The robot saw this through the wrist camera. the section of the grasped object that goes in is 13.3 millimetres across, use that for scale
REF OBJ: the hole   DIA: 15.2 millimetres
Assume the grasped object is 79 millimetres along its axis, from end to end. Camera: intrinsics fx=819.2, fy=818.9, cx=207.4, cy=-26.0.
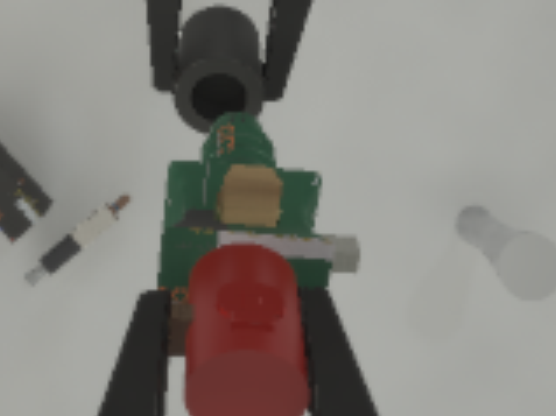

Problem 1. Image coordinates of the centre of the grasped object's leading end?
(237,132)
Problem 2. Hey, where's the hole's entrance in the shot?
(219,98)
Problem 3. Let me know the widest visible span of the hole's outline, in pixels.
57 px
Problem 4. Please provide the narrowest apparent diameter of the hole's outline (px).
49 px
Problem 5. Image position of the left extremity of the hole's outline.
(190,98)
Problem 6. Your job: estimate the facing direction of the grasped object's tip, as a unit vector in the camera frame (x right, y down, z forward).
[0.01, -0.38, 0.92]
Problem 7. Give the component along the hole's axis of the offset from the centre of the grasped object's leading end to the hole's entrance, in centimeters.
1.2 cm
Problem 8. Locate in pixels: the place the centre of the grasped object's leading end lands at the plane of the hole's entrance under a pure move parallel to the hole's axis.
(236,107)
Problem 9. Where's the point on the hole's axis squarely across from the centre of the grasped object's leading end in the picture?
(218,122)
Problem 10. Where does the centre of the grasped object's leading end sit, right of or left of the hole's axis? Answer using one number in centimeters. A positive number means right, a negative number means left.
+0.5
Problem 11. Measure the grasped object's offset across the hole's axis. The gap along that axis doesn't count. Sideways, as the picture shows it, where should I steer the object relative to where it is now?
Further left
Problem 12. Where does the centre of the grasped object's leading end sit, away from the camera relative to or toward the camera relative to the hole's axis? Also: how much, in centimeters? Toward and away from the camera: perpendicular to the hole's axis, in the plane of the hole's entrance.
away, 0.3 cm
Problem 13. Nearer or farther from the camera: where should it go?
nearer
